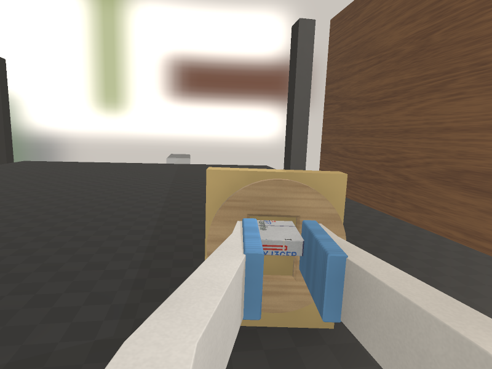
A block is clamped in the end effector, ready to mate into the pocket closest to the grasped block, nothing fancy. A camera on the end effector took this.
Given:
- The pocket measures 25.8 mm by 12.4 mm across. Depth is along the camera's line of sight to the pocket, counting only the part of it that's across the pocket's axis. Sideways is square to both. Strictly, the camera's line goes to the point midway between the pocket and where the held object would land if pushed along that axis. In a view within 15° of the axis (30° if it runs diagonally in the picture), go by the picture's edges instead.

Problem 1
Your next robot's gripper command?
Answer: It's lined up and straight, so guide it straight in.
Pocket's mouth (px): (273, 228)
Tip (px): (272, 226)
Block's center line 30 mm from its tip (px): (279, 246)
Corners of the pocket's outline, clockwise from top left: (249, 216), (297, 218), (296, 240), (248, 238)
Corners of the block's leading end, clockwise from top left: (253, 219), (292, 221), (291, 233), (253, 232)
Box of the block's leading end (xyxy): [253, 219, 292, 233]
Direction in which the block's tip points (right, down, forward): [0.00, -0.16, 0.99]
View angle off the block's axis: 18°
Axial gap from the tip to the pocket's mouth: 1.6 mm
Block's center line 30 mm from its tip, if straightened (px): (280, 246)
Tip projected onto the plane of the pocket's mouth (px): (272, 225)
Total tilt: 0°
